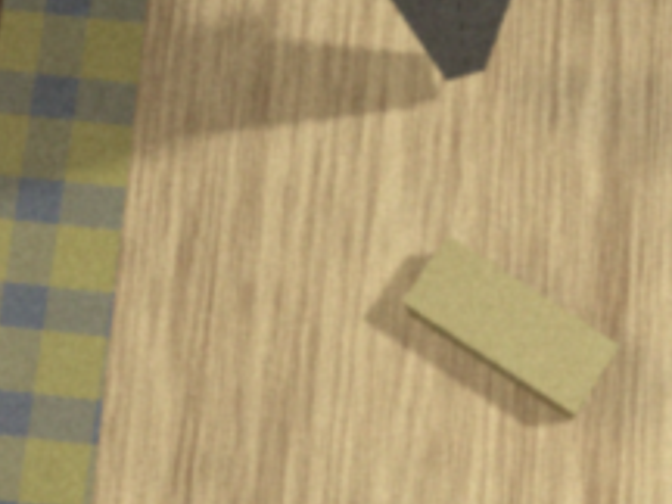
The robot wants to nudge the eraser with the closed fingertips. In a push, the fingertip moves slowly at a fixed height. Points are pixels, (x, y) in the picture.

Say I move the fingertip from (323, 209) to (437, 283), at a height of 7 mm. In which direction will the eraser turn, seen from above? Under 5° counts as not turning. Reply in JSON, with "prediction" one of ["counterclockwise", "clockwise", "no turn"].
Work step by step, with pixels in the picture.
In the picture, it goes mostly right.
The center of mass is at (510, 329).
The push's line passes through the center of mass.
Pushing right, through the center of mass, slides it with almost no turn.
Answer: {"prediction": "no turn"}
